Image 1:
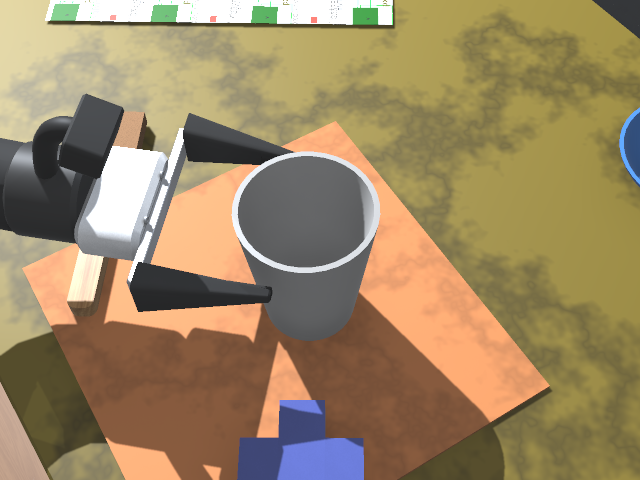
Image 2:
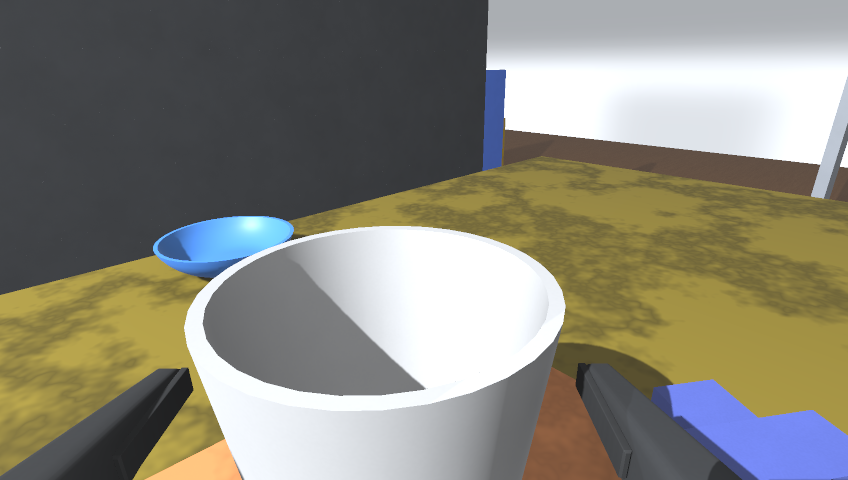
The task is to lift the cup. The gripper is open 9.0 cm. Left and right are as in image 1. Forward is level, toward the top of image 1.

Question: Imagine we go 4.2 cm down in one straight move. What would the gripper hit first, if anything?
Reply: Nothing
